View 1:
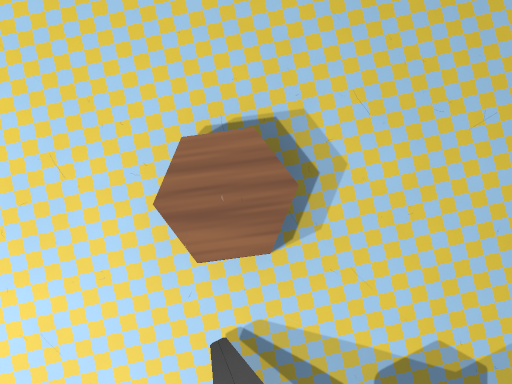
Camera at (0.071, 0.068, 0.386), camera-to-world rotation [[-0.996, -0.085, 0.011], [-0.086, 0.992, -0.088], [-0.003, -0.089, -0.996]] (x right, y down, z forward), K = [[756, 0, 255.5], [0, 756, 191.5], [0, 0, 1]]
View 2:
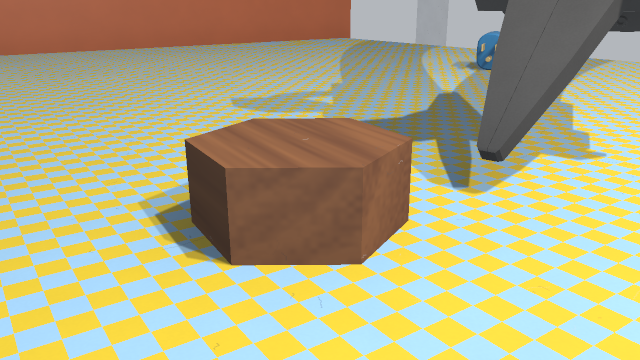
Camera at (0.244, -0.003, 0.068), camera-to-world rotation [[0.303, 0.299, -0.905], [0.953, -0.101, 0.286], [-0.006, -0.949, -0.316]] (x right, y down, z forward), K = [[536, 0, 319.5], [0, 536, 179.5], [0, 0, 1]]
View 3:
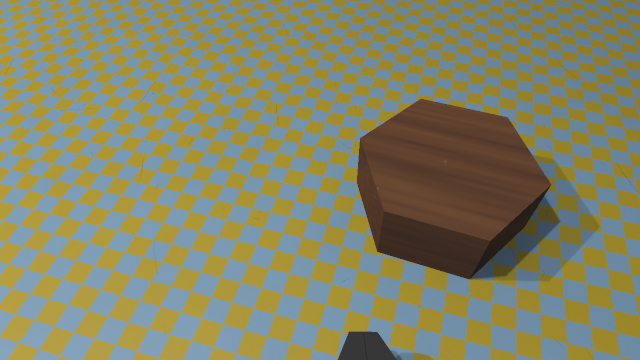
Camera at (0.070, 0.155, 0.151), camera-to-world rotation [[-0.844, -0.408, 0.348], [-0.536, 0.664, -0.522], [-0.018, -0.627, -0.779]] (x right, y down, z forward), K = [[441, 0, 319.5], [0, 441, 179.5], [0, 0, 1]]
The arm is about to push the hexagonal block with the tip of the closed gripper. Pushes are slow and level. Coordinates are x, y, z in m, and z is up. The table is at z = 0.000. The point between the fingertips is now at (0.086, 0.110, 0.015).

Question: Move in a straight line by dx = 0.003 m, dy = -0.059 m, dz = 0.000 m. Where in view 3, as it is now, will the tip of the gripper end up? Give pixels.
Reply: (432, 202)

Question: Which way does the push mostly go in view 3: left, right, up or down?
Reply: up

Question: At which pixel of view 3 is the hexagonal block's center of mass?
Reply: (443, 183)

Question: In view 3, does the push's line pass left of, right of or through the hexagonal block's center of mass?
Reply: Through it

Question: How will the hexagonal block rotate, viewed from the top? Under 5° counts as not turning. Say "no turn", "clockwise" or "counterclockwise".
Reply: no turn
